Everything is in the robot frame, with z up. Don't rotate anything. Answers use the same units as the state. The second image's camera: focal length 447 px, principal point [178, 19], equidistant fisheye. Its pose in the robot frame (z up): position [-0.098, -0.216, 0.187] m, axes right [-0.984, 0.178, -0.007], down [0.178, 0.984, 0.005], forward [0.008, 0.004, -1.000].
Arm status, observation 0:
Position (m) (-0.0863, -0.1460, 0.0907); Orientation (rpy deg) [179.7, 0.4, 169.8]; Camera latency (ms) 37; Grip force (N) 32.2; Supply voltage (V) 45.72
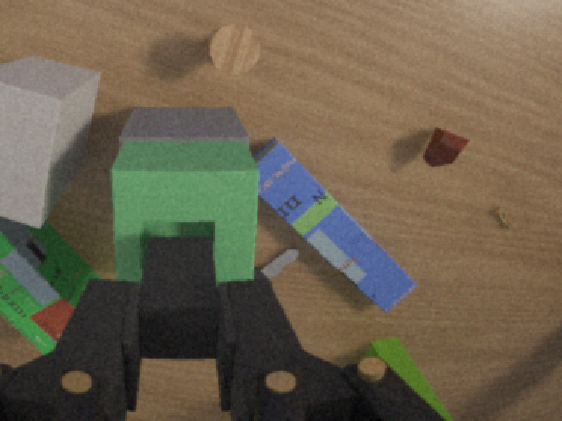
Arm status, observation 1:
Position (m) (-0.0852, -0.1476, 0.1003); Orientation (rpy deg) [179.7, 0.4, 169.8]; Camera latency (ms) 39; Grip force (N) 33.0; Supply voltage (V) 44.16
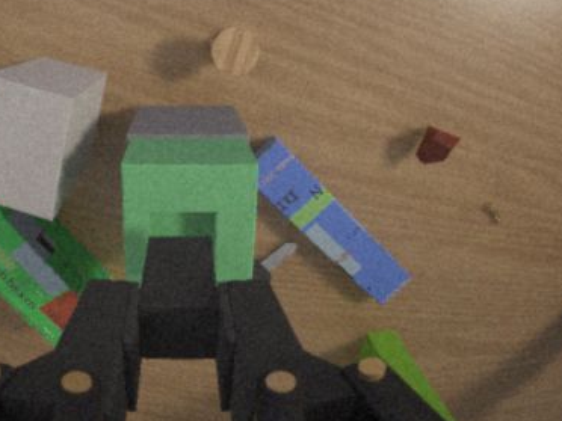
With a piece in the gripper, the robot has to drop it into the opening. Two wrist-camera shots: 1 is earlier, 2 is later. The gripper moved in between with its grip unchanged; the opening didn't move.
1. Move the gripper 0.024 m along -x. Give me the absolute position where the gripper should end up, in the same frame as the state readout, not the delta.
(-0.1092, -0.1476, 0.1003)
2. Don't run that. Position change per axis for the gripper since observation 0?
(0.0011, -0.0016, 0.0096)
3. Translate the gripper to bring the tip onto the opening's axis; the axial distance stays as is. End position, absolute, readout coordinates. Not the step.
(-0.0859, -0.1476, 0.1003)
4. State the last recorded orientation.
[179.7, 0.4, 169.8]
